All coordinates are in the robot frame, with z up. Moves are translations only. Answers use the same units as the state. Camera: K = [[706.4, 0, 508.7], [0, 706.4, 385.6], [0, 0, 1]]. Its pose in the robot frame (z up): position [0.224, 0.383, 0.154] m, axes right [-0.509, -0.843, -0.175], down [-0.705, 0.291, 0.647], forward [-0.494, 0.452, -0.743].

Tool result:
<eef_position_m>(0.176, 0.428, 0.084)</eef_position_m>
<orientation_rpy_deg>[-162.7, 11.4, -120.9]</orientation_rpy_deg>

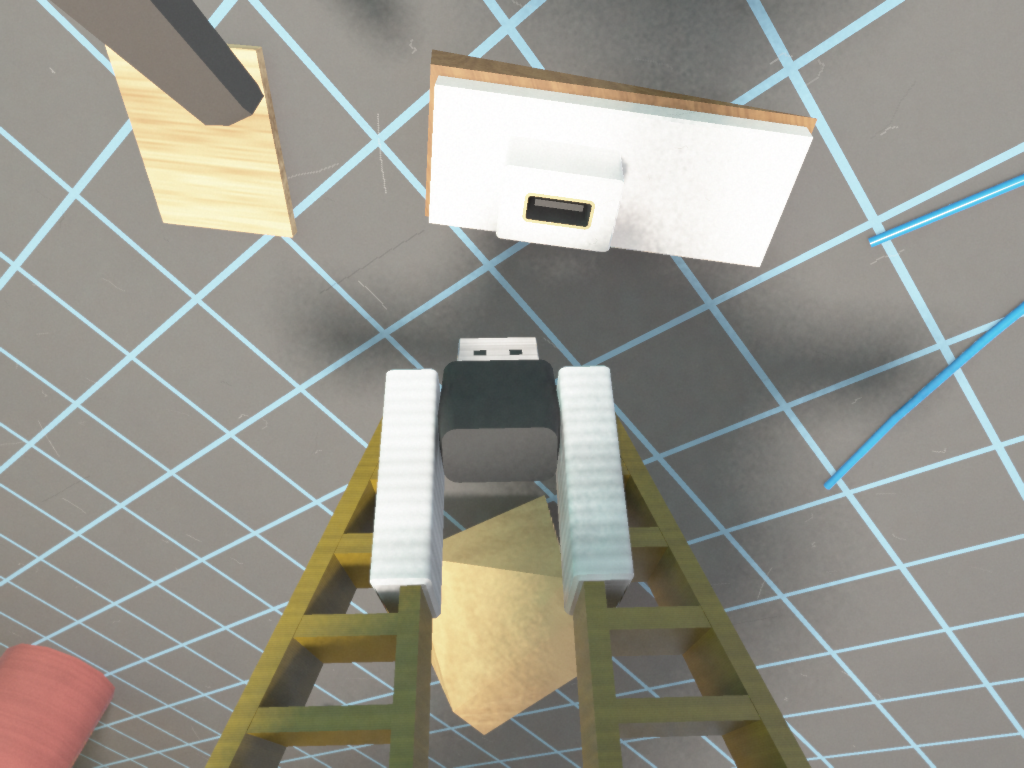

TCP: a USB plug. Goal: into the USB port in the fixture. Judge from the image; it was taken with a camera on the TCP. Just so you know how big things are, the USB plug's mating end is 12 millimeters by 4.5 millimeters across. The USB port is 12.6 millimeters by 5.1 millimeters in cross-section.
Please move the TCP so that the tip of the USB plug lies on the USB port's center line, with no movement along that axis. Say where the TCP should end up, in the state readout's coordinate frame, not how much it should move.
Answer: (0.173, 0.419, 0.083)
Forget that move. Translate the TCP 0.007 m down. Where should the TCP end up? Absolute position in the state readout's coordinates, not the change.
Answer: (0.176, 0.428, 0.077)
